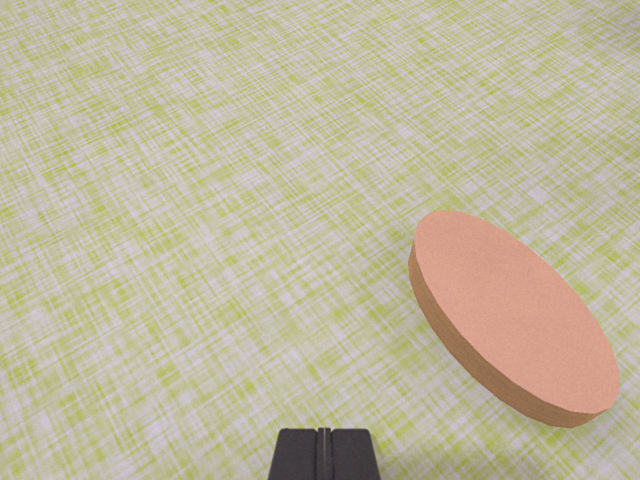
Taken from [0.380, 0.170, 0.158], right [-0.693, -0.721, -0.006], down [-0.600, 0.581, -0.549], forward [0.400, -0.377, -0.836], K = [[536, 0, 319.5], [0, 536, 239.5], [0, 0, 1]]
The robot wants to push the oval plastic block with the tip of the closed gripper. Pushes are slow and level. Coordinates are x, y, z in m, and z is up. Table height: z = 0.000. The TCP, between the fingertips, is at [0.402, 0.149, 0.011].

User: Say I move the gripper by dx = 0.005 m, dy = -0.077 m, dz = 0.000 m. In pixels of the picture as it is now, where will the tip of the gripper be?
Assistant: [485, 263]

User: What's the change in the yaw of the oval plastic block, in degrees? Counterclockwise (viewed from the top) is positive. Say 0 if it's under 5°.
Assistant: -43
